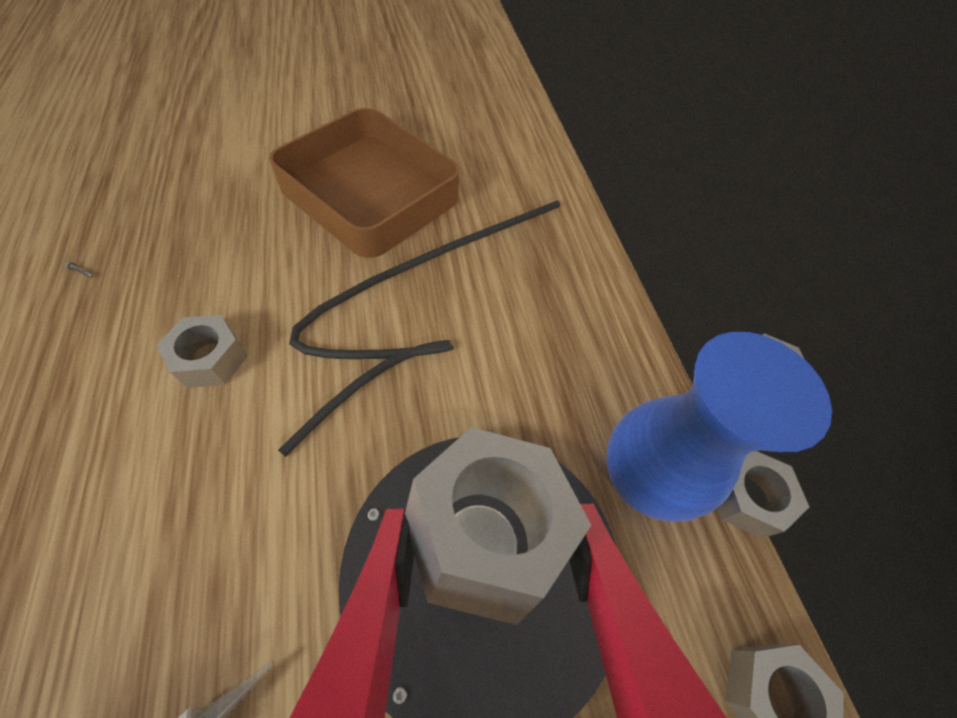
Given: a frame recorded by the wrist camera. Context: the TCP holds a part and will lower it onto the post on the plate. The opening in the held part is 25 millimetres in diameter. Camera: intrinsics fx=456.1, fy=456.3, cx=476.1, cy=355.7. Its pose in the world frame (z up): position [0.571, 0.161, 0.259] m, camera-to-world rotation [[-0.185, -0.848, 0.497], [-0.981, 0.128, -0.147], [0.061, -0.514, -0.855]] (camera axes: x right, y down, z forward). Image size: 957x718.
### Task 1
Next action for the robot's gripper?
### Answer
Tilt the part's top 9.4 degrees left and 13.5 degrees down in the image, pivoting on its lower end. Shift the part 1.2 mm up in the image. Then push it straight on.
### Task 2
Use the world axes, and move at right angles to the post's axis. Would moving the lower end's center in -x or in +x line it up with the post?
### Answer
+x
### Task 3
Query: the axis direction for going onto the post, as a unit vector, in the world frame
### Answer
[0.00, 0.00, -1.00]
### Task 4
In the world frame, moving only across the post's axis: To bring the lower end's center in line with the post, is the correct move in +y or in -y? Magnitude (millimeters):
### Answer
0.3 mm -y
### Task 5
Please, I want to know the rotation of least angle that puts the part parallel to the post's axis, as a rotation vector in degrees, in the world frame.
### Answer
[-12, -12, 0]
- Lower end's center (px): (483, 537)
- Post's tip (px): (479, 543)
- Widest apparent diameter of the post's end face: 76 px
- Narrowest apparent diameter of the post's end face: 70 px
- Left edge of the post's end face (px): (443, 543)
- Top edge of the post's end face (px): (479, 507)
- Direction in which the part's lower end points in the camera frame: [-0.22, 0.69, 0.69]
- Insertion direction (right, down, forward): [-0.06, 0.51, 0.86]
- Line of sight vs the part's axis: 26.7 degrees
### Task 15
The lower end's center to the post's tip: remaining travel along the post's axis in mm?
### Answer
Hard to tell from nearly end-on: about 9 to 25 mm. A side view would help.
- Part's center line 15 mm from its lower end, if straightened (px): (488, 526)
